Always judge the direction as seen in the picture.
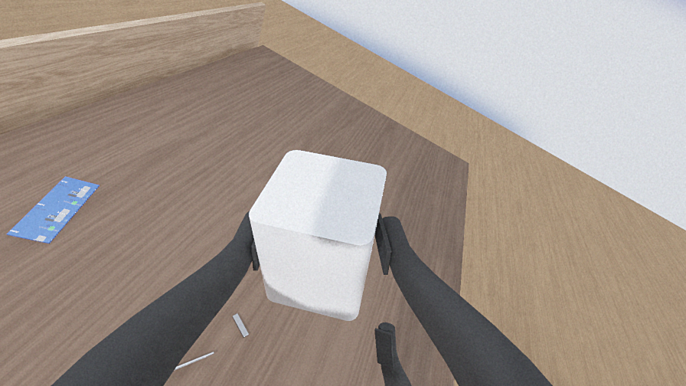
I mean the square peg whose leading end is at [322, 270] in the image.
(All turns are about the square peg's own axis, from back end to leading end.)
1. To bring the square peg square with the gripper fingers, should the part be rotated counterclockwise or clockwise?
Counterclockwise
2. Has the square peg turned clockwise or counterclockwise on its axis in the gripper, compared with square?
Clockwise
